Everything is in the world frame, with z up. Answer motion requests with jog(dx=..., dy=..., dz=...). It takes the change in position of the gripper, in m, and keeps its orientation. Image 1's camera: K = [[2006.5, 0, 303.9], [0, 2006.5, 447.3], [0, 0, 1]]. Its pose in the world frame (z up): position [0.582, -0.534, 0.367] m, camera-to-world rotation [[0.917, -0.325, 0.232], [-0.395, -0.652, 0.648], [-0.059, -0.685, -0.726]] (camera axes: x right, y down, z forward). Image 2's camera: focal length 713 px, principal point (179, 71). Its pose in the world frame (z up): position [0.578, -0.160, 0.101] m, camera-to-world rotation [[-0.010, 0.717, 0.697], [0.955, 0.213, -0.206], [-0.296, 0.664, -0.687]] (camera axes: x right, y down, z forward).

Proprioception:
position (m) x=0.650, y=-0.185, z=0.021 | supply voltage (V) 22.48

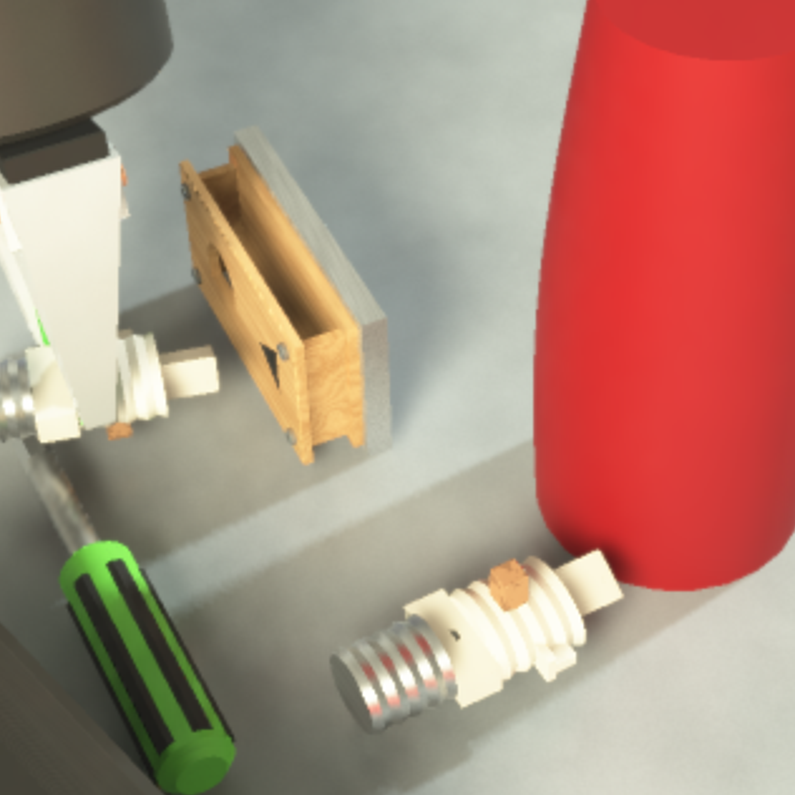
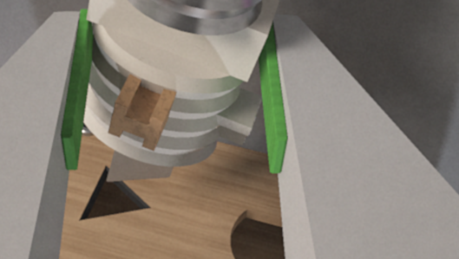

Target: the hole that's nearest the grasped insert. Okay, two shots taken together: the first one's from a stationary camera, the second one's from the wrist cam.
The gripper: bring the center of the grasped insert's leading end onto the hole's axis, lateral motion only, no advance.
jog(dx=0.000, dy=-0.005, dz=0.000)
